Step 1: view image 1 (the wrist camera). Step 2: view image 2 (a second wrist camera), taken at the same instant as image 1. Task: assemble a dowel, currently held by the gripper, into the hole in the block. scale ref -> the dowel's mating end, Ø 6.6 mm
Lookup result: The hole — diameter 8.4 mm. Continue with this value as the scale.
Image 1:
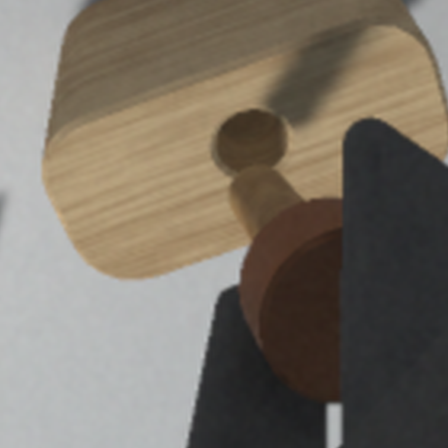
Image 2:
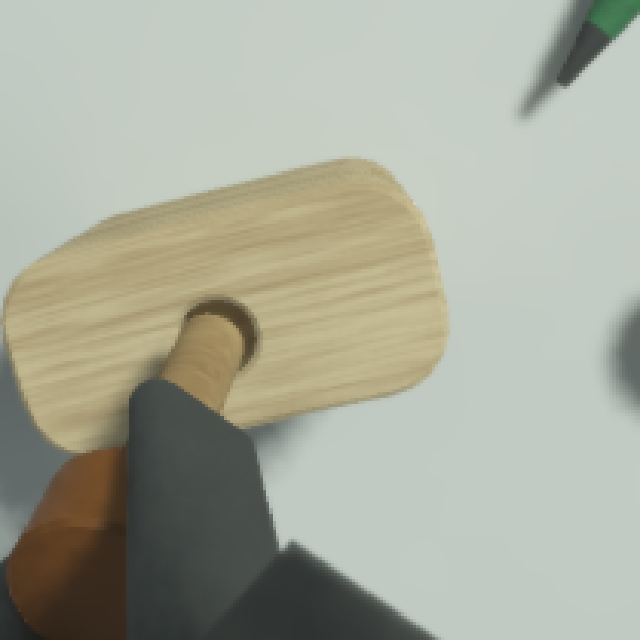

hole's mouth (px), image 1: (252, 145)
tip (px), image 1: (258, 194)
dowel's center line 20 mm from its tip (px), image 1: (299, 248)
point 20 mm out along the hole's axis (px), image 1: (272, 238)
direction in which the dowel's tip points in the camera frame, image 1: [-0.26, -0.28, 0.92]
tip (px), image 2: (211, 344)
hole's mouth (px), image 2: (216, 340)
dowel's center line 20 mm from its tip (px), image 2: (161, 457)
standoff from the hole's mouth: 8.5 mm
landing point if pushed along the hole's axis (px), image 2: (219, 326)
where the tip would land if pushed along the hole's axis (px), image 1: (250, 157)
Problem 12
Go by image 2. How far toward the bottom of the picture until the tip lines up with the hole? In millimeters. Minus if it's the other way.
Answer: 1.6
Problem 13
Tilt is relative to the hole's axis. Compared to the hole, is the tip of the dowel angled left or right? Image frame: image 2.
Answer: Right.
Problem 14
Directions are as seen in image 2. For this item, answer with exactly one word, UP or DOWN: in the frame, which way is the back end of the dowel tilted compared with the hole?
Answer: DOWN
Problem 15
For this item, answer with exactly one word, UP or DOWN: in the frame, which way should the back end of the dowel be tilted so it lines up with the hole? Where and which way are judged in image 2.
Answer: UP
